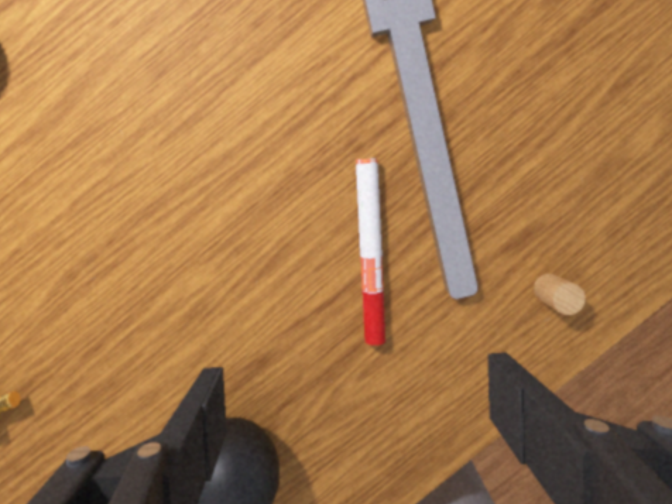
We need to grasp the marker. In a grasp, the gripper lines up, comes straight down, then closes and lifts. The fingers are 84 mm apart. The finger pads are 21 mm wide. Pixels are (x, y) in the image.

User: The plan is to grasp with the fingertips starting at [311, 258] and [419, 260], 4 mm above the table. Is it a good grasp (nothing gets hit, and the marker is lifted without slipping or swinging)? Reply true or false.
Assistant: true
